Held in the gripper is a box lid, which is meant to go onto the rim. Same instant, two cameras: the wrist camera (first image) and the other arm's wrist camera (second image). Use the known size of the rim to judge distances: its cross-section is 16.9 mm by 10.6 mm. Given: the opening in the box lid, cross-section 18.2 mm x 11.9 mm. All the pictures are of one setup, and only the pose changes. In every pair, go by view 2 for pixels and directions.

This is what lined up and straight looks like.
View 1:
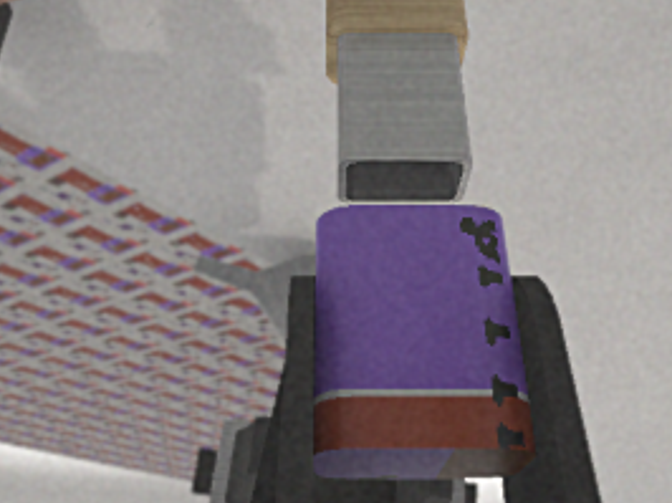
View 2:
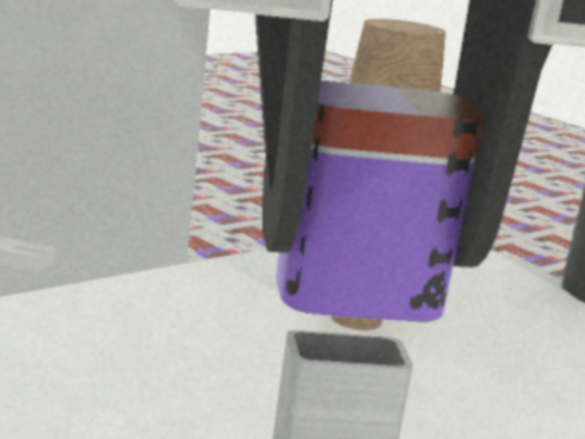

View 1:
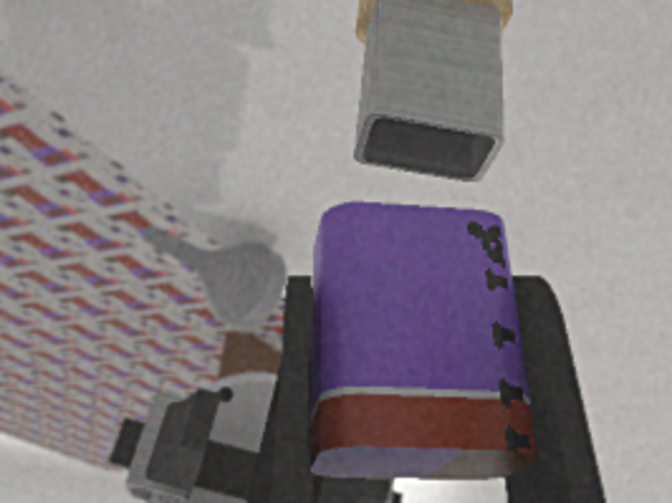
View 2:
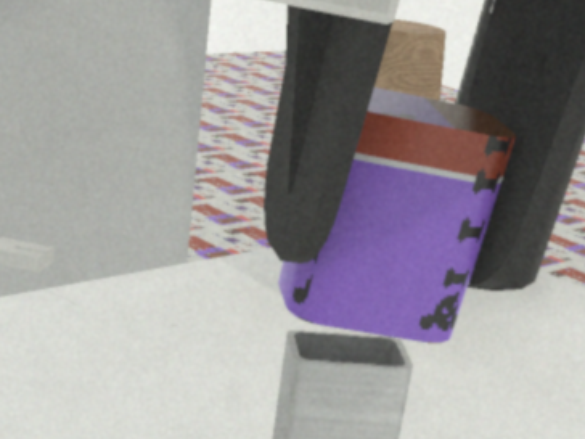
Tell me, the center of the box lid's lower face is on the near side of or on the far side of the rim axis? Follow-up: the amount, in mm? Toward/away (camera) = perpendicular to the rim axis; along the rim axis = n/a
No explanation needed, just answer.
6.7 mm to the near side
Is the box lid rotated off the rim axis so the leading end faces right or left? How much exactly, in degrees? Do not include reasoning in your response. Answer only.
5.8 deg left
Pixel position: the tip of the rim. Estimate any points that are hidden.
(348, 348)

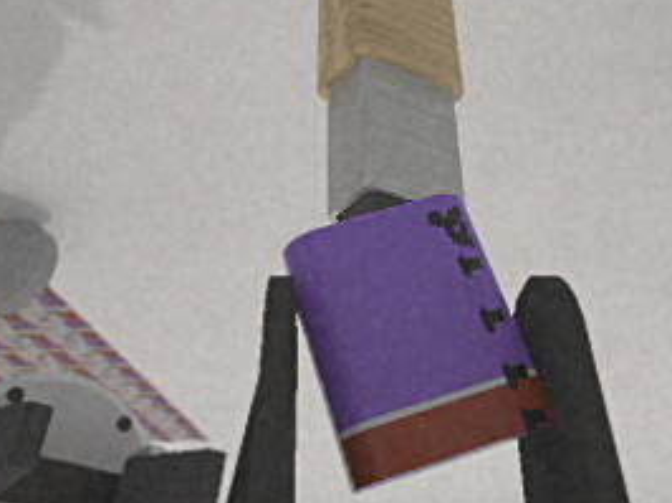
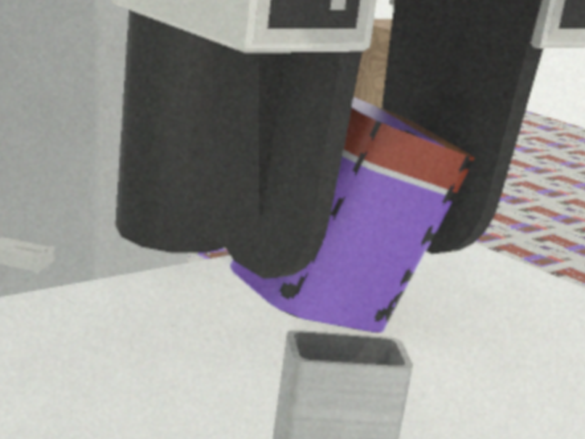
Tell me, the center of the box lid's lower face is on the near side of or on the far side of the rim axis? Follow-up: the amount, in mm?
1.6 mm to the far side
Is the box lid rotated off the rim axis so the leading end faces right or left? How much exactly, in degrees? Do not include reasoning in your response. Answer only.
17.4 deg left
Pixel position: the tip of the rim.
(348, 348)
